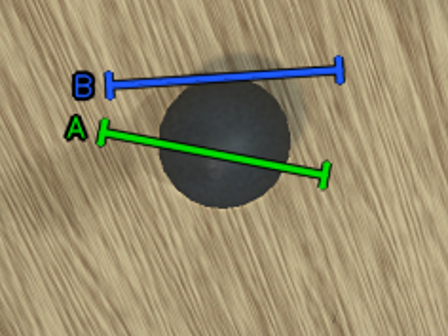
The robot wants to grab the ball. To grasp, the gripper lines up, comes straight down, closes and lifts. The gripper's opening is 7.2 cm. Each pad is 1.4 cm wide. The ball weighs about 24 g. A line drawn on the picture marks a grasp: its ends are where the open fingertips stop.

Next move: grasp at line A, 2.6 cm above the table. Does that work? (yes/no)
yes
